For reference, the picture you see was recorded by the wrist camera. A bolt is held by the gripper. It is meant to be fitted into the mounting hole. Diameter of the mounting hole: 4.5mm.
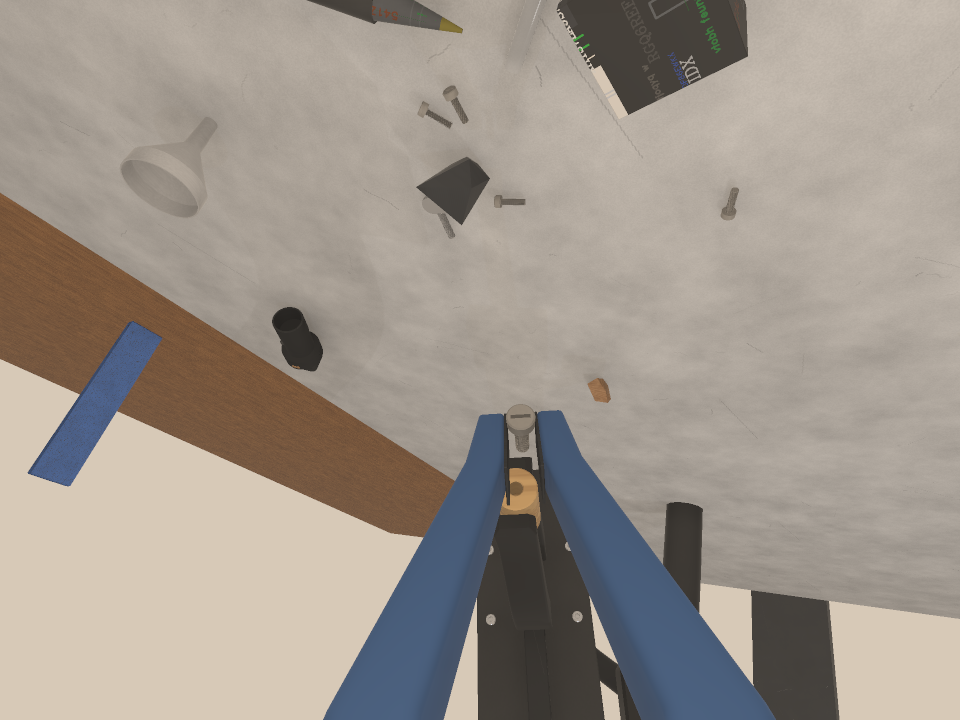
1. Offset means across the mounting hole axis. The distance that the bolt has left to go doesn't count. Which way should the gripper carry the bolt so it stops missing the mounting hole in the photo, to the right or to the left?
It should carry it to the left.

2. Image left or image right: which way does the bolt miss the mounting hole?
Image right

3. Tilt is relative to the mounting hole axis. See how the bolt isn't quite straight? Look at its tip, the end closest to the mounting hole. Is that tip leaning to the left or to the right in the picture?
Left

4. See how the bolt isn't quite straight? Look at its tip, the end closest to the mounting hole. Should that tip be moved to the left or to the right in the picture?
Right

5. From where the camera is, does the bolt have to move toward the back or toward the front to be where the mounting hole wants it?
front
